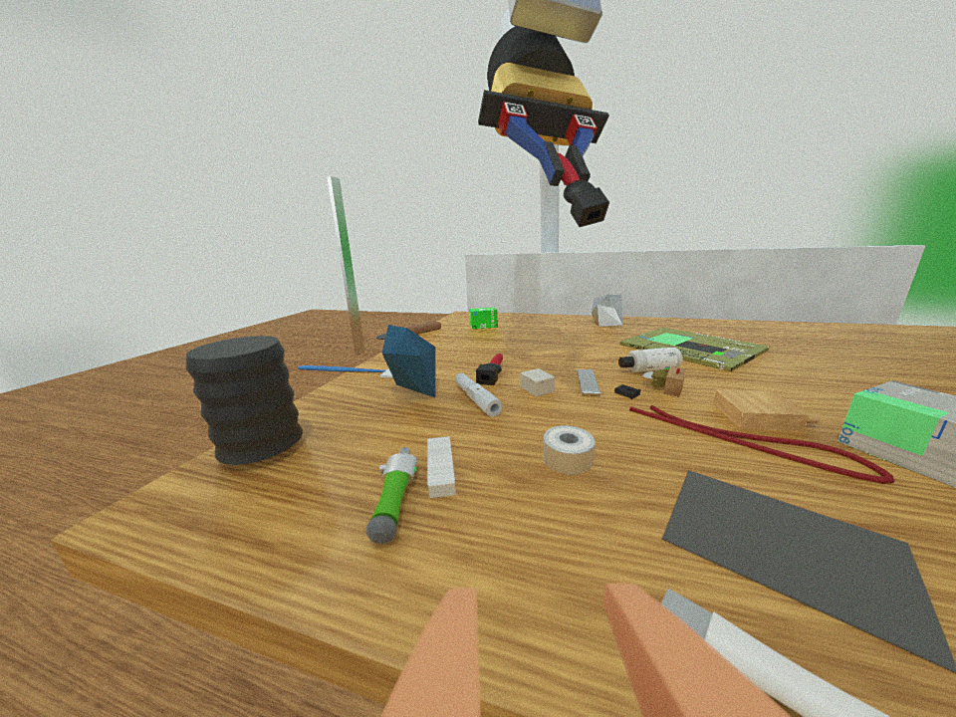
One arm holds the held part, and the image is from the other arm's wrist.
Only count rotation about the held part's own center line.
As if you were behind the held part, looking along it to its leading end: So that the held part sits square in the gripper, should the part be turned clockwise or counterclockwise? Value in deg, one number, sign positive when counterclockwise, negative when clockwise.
+16
